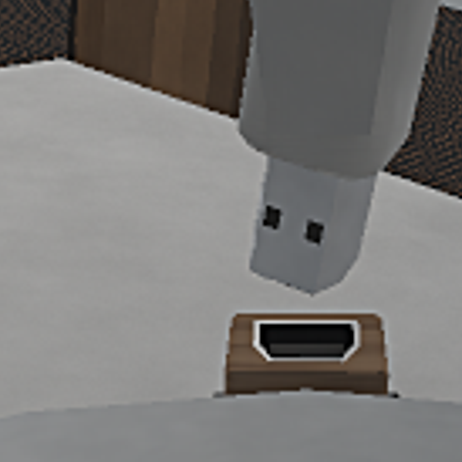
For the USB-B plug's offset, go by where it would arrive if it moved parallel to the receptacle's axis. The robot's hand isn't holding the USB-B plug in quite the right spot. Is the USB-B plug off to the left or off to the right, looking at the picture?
It's off to the left.
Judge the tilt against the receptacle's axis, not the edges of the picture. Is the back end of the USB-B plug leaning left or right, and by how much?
Right, 10°
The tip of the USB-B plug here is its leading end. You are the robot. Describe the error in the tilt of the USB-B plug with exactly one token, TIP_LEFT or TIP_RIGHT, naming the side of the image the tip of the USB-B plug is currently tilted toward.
TIP_LEFT
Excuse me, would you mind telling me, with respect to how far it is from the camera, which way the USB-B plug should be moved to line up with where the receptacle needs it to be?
Farther from the camera
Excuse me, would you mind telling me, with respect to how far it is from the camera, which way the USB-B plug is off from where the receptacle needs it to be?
Too near the camera
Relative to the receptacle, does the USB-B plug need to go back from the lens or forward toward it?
Back from the lens, 5 mm.
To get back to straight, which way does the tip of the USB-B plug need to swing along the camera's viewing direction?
Toward the camera
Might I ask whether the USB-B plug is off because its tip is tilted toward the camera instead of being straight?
No
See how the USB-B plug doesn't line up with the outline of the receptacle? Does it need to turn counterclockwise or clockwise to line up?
counterclockwise
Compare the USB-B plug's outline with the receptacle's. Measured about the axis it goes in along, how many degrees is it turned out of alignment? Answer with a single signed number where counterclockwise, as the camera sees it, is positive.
-20 degrees
